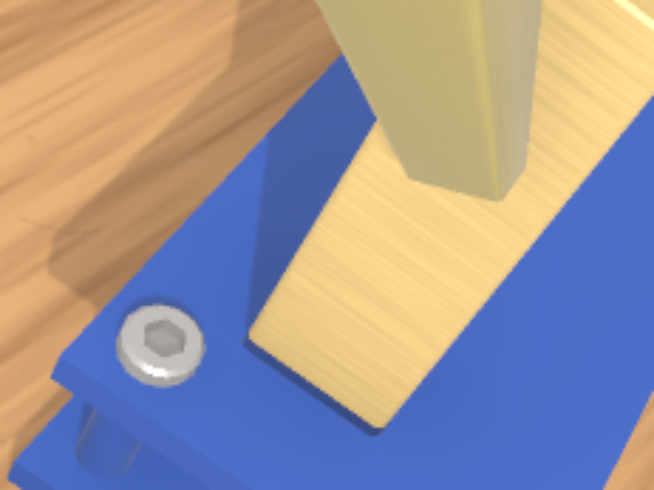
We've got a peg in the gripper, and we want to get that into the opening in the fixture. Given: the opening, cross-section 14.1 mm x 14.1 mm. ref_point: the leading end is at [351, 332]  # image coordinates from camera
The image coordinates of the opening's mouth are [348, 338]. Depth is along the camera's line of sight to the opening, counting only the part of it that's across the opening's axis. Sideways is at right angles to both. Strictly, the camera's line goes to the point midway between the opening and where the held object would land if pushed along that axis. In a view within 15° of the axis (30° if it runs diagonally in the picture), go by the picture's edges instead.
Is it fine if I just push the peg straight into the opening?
Yes. It's lined up and straight, so guide it straight in.
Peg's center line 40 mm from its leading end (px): [559, 38]
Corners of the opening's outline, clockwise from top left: [321, 241], [449, 332], [376, 440], [238, 343]
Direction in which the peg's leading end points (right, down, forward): [-0.47, 0.52, 0.72]
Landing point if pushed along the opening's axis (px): [347, 338]
